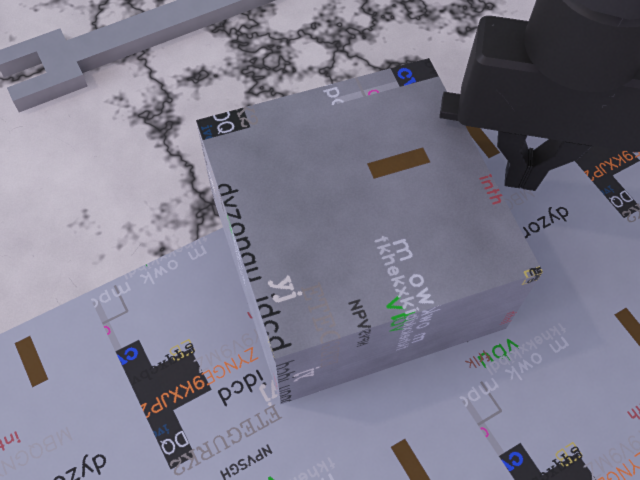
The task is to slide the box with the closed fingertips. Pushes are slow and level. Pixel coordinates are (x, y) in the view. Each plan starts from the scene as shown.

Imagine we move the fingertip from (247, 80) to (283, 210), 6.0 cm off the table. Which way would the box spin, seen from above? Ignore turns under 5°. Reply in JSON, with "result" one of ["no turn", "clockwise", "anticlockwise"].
{"result": "anticlockwise"}

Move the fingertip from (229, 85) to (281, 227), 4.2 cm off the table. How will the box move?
It slides, and turns counterclockwise by about 20° (seen from above).
